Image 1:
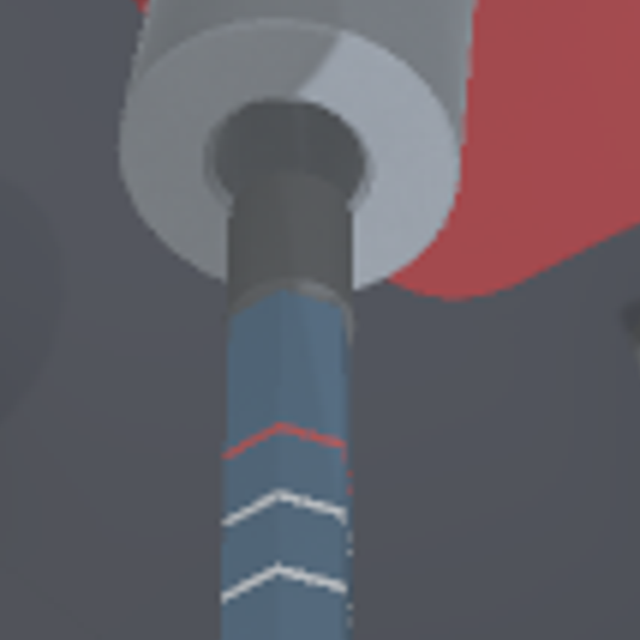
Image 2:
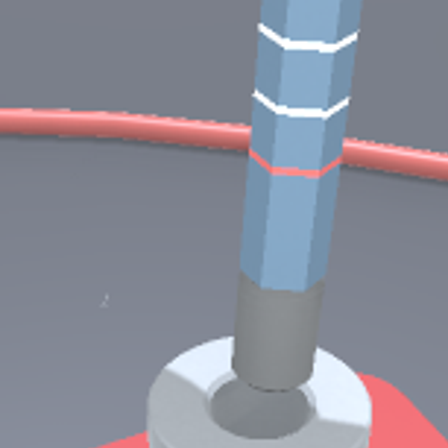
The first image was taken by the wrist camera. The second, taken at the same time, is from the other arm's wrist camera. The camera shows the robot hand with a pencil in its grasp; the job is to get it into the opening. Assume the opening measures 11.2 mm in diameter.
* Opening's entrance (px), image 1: [287, 167]
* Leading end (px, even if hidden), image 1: [290, 211]
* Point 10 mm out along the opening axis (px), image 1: [273, 257]
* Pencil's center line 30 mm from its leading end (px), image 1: [288, 521]
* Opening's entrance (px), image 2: [260, 401]
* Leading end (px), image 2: [271, 374]
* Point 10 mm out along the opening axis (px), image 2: [264, 330]
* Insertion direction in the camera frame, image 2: [-0.03, 0.73, 0.68]
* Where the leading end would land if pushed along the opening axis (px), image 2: [269, 399]
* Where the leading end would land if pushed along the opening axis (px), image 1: [295, 179]

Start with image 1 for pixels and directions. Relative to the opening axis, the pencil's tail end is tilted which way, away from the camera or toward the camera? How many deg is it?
Away, 1 degree

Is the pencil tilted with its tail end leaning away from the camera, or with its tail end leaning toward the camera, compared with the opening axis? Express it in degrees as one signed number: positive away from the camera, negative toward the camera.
1

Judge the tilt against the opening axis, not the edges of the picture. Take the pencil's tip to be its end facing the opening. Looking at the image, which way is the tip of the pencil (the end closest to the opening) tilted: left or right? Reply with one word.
left

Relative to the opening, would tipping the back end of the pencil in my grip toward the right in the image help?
No

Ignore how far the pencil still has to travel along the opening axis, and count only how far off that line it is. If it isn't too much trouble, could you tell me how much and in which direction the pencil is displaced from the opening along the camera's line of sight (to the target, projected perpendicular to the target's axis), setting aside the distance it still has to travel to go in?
0.9 mm away from the camera

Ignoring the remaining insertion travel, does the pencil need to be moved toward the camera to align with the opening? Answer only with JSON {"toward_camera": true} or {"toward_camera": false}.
{"toward_camera": true}

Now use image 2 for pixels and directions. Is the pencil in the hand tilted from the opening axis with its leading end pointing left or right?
Left

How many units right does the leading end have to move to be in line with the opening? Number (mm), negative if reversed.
-1.1
